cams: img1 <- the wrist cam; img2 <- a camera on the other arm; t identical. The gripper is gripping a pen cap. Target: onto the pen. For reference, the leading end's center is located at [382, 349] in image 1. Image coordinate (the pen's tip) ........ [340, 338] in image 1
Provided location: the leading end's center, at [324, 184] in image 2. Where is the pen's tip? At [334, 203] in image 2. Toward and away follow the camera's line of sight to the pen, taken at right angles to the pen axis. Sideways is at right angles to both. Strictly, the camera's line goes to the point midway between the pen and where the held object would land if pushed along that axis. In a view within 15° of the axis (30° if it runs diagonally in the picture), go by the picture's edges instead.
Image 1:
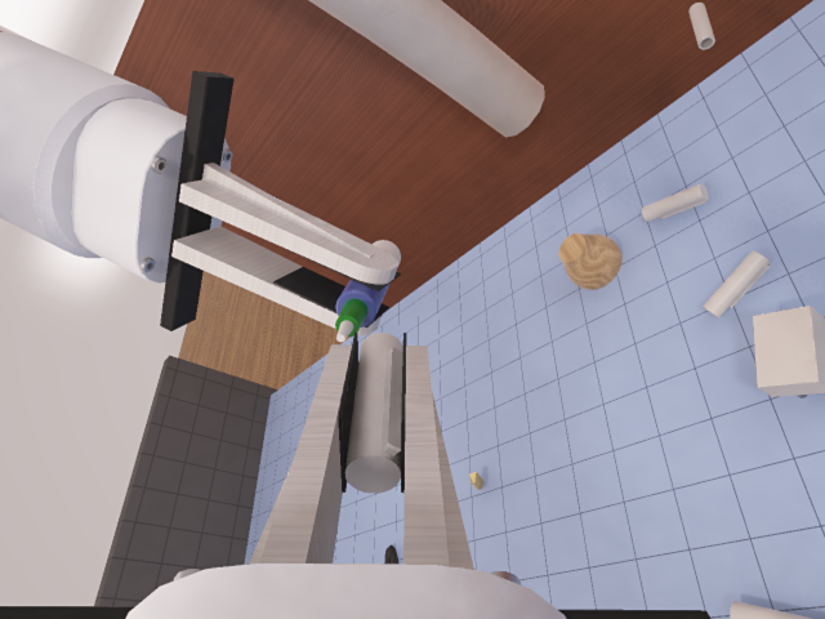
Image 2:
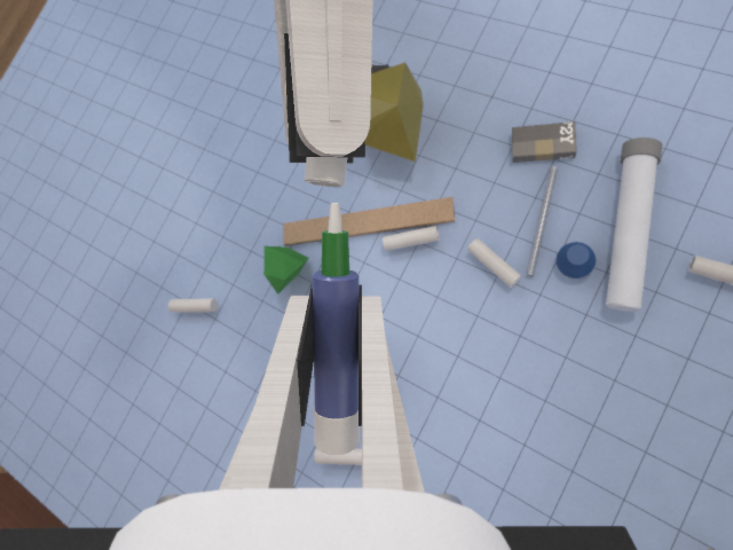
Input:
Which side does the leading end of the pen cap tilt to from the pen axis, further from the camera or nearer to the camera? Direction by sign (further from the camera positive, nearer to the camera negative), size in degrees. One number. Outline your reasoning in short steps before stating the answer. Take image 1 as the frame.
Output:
Leading end at [382, 349]
30 mm back along its center line: [375, 436]
If it were straight, that would be at [356, 418]
The difference has a component of 10.2 px further from the camera
At about 3.88 px/mm, that's 10.2 / 3.88 = 2.6 mm
Its rear end leans asin(2.6 / 30) = 5° that way, so its leading end points nearer to the camera
Final answer: -5
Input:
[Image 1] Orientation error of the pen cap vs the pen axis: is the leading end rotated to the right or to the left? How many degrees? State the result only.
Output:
left, 10°
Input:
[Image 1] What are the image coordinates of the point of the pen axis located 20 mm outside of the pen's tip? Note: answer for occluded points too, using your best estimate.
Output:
[319, 378]
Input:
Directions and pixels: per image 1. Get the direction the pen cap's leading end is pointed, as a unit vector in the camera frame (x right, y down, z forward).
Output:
[0.00, -0.55, 0.84]
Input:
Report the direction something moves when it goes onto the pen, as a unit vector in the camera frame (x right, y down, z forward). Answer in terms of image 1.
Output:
[0.13, -0.41, 0.90]
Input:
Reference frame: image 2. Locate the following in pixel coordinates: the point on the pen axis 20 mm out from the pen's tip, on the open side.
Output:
[334, 119]
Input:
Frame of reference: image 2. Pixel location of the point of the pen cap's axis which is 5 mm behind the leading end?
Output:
[326, 165]
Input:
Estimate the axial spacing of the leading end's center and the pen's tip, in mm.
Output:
4.2 mm
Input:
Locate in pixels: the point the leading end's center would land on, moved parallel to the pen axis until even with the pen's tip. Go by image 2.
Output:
[324, 199]
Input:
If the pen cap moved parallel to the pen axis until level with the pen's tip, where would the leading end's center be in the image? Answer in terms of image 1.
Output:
[384, 341]
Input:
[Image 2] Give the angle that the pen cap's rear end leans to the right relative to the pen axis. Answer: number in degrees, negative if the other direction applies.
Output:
7
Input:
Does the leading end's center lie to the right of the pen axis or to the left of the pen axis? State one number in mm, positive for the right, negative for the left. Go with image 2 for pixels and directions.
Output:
-2.7
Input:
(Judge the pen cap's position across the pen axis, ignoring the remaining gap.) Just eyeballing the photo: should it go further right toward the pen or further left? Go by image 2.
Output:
It should go further right.
